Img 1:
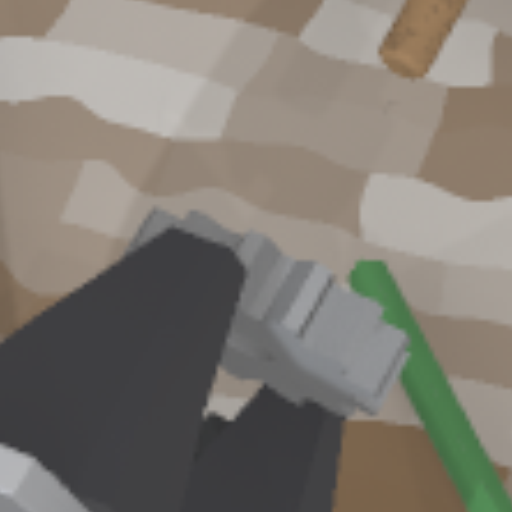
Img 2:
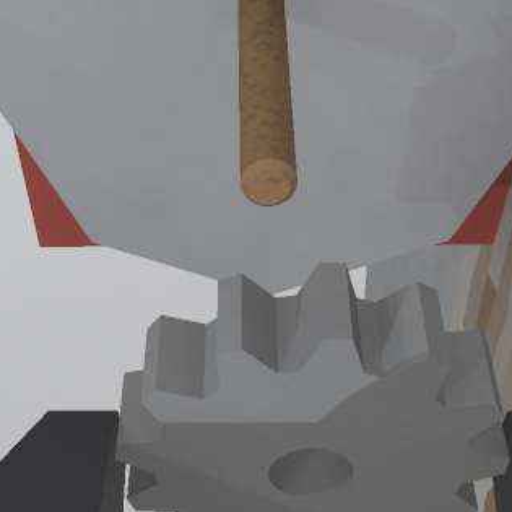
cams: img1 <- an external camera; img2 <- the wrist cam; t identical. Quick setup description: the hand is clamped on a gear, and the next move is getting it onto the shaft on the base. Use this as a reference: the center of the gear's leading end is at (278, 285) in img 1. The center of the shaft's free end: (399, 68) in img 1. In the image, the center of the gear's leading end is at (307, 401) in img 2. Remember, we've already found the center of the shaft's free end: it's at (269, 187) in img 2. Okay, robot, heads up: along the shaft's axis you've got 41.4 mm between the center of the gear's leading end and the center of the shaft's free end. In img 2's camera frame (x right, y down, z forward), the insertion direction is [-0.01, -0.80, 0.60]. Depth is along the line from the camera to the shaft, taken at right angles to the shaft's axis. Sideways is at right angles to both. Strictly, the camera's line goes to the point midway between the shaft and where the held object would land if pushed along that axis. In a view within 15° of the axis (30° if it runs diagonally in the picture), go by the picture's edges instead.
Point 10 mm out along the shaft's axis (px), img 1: (371, 117)
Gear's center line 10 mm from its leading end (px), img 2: (310, 465)
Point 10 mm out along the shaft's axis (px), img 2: (270, 230)
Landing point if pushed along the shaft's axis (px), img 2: (293, 196)
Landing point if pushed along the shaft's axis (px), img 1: (396, 76)

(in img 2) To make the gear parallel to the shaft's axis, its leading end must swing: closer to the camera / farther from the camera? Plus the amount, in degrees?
Farther, 0.3 deg

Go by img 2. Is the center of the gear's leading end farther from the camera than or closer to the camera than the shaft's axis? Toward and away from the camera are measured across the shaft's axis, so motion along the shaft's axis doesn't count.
Farther

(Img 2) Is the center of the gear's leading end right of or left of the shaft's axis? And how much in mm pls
Right, 3.6 mm

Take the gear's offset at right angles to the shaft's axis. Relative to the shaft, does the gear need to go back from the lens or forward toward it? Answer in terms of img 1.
Forward toward the lens, 4.1 mm.

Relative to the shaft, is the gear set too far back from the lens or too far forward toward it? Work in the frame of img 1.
Too far back from the lens, 4.1 mm.
